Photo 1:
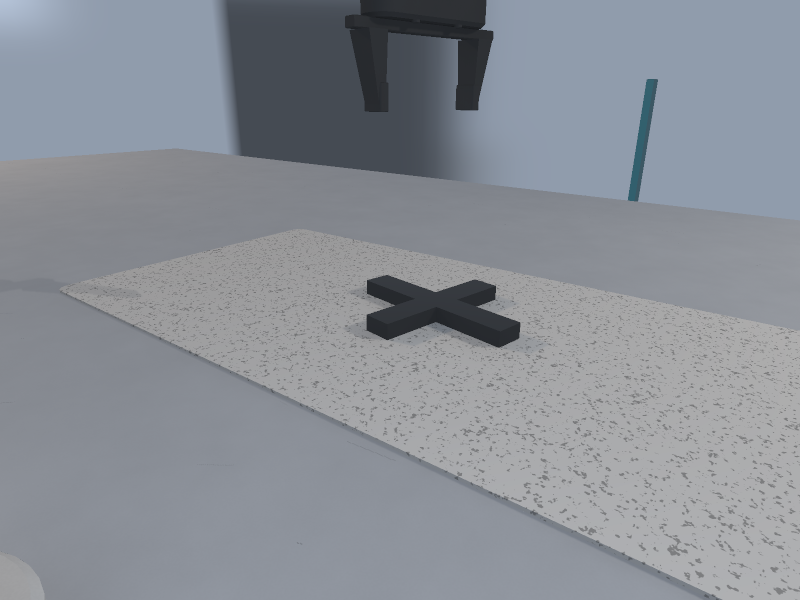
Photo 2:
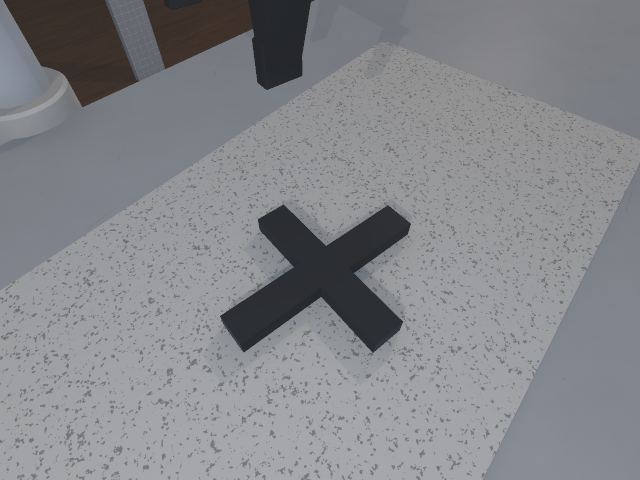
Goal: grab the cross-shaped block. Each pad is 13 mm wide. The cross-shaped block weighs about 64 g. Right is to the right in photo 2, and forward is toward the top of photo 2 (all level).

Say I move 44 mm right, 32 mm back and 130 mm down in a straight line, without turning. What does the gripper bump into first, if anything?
Nothing
